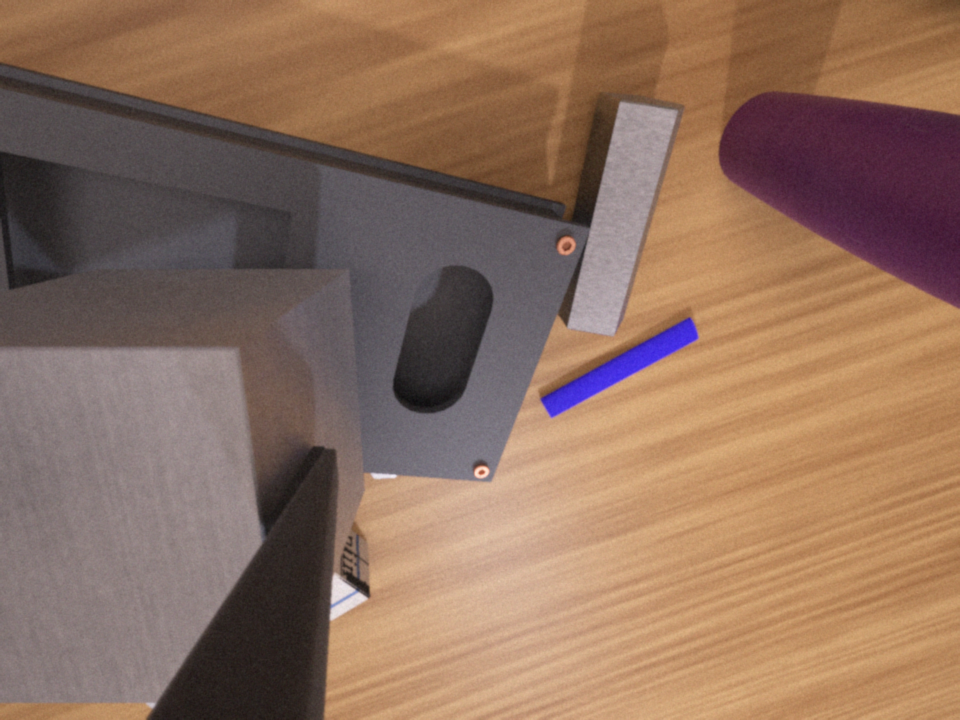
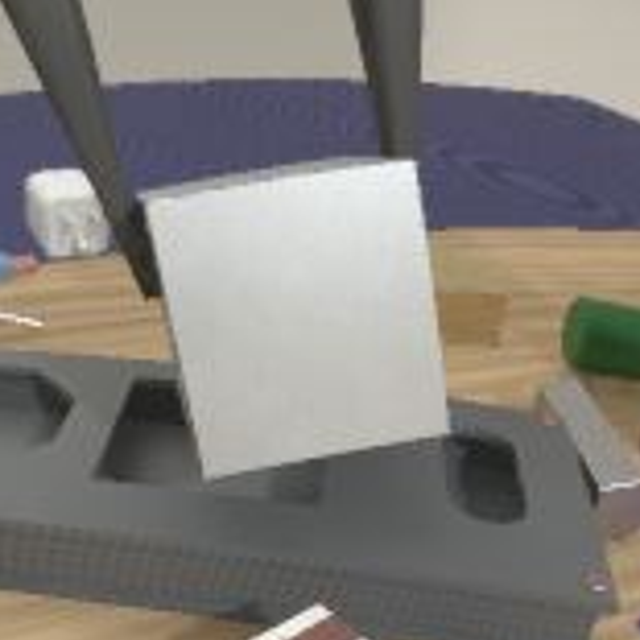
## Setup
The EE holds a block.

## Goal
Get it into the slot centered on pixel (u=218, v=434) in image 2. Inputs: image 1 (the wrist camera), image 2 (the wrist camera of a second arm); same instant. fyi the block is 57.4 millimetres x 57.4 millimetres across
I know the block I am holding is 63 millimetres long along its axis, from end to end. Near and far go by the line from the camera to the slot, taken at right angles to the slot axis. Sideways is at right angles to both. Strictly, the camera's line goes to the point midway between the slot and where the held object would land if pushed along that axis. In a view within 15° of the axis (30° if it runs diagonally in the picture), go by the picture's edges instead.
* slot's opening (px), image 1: (151, 301)
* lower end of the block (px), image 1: (240, 386)
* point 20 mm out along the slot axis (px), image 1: (125, 342)
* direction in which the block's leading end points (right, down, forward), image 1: [0.00, -0.31, 0.95]
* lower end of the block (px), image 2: (304, 421)
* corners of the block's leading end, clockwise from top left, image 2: (184, 414), (382, 376), (449, 434), (205, 480)
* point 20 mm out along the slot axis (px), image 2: (222, 369)
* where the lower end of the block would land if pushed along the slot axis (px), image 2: (299, 467)
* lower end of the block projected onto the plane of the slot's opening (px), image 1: (248, 356)

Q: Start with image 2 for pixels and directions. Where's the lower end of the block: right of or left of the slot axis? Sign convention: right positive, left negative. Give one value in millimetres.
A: 22.2

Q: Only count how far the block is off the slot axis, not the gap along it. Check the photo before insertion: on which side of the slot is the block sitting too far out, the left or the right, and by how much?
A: The right, 22.2 mm

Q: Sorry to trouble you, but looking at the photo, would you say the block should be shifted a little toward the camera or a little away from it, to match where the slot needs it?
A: away

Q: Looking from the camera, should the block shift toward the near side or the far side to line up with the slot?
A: Far side

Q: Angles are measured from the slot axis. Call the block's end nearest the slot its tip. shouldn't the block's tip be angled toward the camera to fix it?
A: no

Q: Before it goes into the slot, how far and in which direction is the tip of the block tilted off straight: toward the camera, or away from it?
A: 12.1° toward the camera

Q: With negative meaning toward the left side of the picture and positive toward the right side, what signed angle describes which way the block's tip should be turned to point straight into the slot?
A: -14.2°

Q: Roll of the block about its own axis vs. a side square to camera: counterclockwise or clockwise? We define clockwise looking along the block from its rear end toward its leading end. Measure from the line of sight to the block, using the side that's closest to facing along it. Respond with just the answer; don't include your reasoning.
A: counterclockwise

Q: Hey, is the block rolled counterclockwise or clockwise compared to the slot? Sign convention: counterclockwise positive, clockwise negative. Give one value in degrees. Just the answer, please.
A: 15.0

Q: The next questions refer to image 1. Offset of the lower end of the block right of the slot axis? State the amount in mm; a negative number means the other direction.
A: 25.2

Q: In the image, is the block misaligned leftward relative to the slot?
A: No

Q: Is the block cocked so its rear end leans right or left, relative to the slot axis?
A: left

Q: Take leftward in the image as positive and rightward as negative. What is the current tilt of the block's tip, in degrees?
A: -17.2°
